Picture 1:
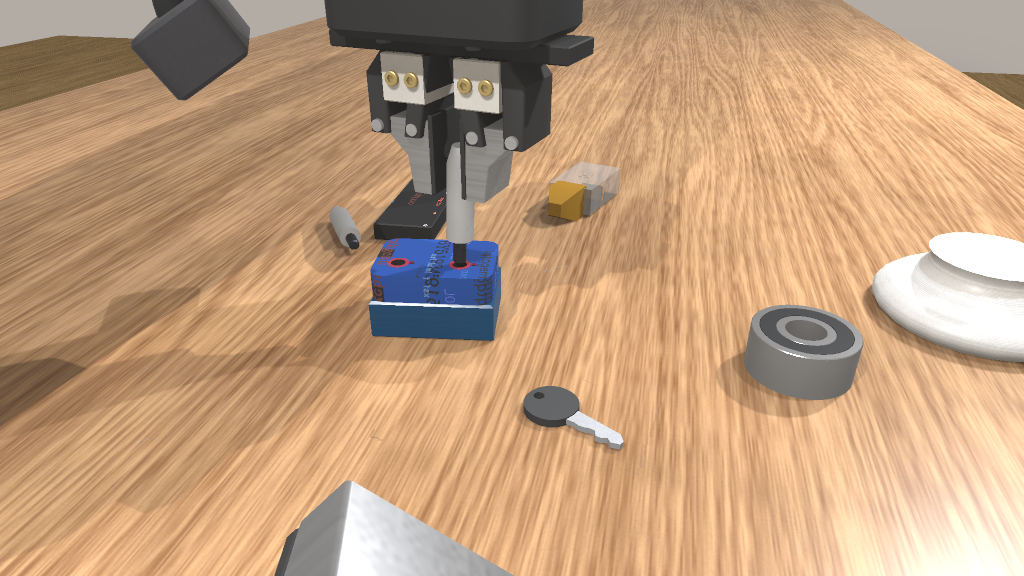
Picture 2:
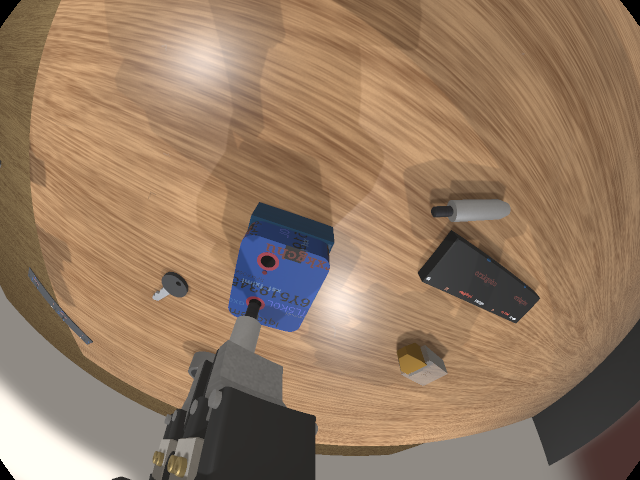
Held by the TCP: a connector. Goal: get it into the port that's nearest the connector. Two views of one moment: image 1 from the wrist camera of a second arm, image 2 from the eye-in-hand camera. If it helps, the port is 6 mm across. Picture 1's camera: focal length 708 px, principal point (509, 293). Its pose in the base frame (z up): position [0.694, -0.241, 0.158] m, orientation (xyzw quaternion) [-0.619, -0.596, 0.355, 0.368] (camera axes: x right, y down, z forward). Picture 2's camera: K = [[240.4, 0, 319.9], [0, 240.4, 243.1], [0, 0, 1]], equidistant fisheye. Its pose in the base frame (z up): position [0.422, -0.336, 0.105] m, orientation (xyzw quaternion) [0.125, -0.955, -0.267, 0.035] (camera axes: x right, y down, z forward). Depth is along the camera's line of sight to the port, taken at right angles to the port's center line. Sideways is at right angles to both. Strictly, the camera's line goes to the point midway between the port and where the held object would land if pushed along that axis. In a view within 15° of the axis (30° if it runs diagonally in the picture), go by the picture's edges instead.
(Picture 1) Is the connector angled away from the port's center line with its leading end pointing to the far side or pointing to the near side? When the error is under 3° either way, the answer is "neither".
neither

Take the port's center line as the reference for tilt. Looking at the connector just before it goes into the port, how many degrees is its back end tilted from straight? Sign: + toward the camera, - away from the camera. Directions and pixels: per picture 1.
+2°
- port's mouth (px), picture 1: (459, 264)
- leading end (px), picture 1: (459, 261)
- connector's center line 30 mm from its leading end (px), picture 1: (460, 193)
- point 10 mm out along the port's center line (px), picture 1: (459, 242)
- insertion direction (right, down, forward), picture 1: [0.00, 0.88, 0.48]
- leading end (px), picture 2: (254, 305)
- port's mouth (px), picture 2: (255, 303)
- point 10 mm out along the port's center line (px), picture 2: (250, 319)
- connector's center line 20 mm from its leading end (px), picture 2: (243, 340)
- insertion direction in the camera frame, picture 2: [0.00, -0.52, 0.86]
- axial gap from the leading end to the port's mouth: 1.4 mm
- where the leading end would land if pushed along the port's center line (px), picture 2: (255, 303)
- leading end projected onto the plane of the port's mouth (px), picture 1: (459, 264)

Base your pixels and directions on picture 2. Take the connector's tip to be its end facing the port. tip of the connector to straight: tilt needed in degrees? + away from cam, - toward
+3°

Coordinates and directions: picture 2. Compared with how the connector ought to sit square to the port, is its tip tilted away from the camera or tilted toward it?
Toward it
